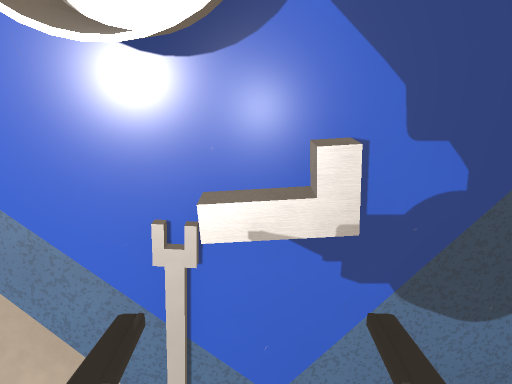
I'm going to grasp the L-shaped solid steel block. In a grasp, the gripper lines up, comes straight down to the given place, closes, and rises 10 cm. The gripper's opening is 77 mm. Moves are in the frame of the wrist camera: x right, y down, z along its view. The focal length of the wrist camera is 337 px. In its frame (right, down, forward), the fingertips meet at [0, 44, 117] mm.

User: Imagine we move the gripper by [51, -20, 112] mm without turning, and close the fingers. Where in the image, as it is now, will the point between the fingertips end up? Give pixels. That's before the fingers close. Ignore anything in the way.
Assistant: [330, 227]

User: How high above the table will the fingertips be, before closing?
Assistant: 13 mm

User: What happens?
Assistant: A finger hits the L-shaped solid steel block on the way in.
